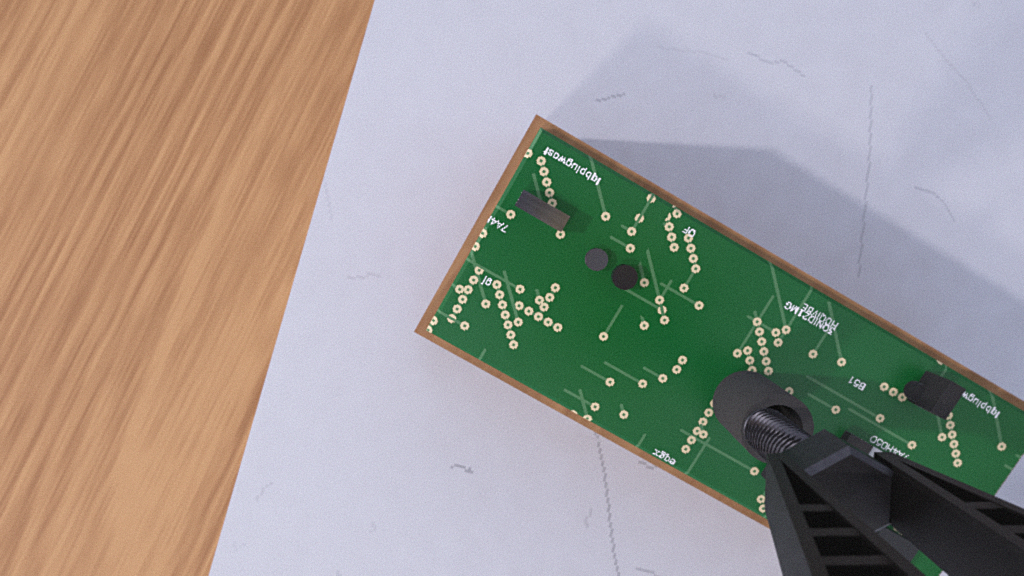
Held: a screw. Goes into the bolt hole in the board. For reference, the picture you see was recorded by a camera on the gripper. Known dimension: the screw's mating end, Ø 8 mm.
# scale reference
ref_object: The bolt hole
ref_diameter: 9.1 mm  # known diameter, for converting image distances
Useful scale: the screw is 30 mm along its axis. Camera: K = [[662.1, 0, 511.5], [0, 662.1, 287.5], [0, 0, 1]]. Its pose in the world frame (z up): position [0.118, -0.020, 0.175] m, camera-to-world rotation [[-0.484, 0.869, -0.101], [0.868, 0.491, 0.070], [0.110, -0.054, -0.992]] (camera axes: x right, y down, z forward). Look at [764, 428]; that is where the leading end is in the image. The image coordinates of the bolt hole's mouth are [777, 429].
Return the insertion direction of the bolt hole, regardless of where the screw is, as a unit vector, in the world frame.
[-0.21, 0.00, -0.98]

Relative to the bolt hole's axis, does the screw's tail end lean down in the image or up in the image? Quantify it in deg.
up, 1°

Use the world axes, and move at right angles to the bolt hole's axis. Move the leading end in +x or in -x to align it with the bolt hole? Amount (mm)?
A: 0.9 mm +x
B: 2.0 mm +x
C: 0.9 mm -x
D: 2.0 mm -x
C

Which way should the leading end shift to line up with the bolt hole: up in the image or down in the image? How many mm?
down, 0.6 mm

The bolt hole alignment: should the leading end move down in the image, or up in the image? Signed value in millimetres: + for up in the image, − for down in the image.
-0.6

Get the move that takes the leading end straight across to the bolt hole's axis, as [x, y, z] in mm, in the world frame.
[-0.9, 2.8, 0.2]

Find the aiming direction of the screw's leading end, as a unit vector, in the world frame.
[-0.19, 0.03, -0.98]
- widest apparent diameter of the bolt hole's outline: 51 px
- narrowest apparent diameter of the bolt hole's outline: 48 px
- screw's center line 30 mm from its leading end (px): [848, 500]
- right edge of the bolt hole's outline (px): [802, 429]
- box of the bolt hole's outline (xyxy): [752, 404, 802, 453]
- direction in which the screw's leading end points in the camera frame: [0.01, -0.10, 0.99]
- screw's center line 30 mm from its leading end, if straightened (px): [851, 505]
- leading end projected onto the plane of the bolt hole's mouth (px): [761, 426]
